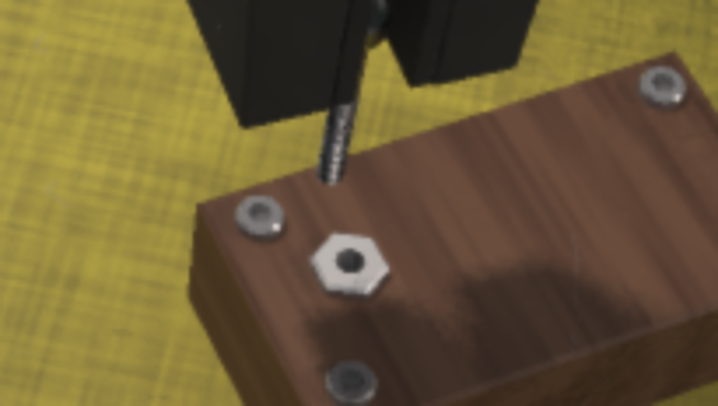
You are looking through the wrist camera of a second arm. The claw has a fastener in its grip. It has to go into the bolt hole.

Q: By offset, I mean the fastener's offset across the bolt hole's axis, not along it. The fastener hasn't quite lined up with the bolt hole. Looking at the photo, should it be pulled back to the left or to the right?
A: It should be pulled back to the right.
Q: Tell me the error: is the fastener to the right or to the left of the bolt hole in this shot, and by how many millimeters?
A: To the left, 4.1 millimeters
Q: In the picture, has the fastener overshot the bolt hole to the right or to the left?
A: It has overshot to the left.
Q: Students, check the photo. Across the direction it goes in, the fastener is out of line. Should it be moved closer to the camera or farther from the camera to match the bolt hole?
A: Farther
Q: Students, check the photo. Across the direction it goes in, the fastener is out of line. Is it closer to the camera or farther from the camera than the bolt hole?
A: Closer
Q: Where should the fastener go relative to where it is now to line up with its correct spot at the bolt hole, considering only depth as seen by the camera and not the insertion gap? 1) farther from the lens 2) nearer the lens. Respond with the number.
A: 1
